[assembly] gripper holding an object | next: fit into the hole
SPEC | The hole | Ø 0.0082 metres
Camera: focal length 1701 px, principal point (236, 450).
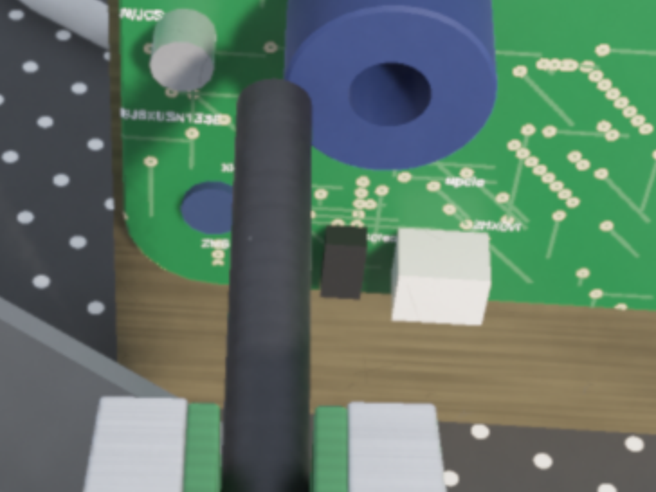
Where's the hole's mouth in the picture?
(389, 94)
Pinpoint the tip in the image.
(274, 106)
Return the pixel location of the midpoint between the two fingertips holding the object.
(265, 466)
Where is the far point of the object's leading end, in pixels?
(274, 133)
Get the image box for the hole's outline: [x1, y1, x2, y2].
[348, 62, 431, 126]
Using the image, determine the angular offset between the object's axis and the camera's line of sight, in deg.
45°
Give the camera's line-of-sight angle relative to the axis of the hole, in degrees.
41°
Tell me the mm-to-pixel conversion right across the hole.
10.2
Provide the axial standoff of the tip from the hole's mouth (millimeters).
4 mm
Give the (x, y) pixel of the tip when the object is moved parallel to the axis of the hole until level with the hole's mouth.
(275, 80)
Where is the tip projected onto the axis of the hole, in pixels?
(390, 121)
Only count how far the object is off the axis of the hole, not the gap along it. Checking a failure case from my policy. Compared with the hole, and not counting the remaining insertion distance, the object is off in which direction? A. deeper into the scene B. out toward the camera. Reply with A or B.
B
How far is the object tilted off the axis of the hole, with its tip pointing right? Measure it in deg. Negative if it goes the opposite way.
-1
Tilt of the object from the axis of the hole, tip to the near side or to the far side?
near side
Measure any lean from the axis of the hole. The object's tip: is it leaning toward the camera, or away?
toward
